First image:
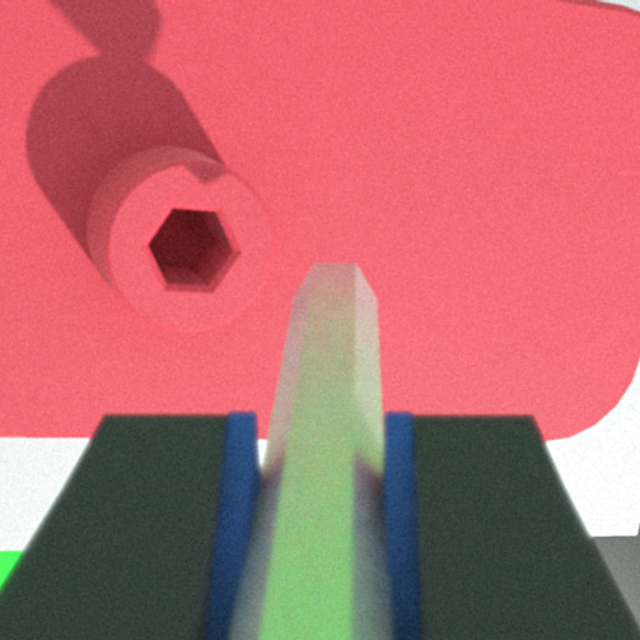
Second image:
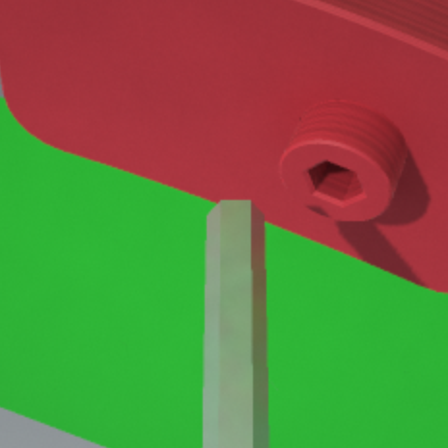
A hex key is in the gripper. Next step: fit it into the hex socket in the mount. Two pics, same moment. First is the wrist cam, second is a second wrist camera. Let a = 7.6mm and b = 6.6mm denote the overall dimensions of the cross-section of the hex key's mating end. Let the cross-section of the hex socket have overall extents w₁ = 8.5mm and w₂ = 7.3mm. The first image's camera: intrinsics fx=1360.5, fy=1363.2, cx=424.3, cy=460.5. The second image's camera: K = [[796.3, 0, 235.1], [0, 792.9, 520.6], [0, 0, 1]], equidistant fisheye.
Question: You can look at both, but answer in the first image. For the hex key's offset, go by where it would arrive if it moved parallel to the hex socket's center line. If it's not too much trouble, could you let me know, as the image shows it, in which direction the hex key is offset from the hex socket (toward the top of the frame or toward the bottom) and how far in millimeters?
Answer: Toward the bottom of the frame, 2.9 mm

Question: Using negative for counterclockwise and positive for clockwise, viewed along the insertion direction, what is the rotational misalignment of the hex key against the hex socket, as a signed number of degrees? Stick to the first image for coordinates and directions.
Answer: -8°

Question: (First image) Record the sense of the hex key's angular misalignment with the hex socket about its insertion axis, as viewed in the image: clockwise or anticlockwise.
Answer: anticlockwise

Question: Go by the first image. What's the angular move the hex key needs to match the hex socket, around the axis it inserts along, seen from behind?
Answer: 8 degrees clockwise

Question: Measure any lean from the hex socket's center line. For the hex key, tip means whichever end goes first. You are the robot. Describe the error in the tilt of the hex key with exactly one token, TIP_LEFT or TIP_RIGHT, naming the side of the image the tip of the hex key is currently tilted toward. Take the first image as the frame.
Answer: TIP_RIGHT

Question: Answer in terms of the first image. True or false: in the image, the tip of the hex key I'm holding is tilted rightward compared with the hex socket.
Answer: True

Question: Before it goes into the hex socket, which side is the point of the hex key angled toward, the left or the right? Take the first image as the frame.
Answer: It's angled toward the right.

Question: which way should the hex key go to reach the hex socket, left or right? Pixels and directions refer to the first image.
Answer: left

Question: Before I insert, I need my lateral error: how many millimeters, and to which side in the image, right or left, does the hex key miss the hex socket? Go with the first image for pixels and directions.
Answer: 10.2 mm, right

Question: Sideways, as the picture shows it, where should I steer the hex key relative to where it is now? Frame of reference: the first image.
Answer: Further left
